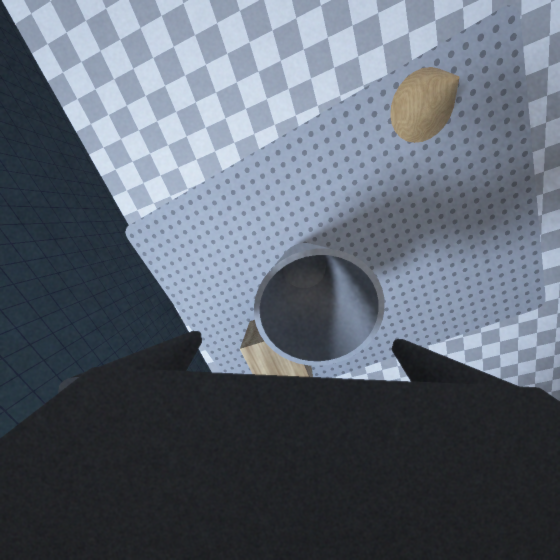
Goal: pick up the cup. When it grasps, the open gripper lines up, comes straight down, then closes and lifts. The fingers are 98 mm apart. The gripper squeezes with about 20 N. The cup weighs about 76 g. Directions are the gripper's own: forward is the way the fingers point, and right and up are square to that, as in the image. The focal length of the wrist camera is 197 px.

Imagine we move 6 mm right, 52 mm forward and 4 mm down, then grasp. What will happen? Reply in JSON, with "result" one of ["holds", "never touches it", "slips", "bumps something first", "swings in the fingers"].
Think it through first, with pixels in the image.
Open fingertips: [237, 302] and [364, 306]
Their height above the table: 77 mm
Way in: clear.
The fingers overlap it by 32 mm from their tips.
Width at the pads: 75 mm
Once gripped, the pads press on it about 10° from head-on.
Weight: about 76 g
Center of mass: [308, 282], 10 mm horizontally from the middle of where it's gripped
The pads can hold that.
Answer: {"result": "holds"}

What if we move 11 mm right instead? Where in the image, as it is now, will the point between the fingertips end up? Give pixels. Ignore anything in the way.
[316, 342]

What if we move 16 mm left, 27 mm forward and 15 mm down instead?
[268, 335]

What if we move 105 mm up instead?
[309, 82]

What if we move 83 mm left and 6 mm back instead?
[129, 341]

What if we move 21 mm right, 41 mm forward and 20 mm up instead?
[326, 281]

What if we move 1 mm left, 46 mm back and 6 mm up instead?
[300, 421]

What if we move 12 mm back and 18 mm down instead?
[295, 387]

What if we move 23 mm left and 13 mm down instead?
[252, 360]
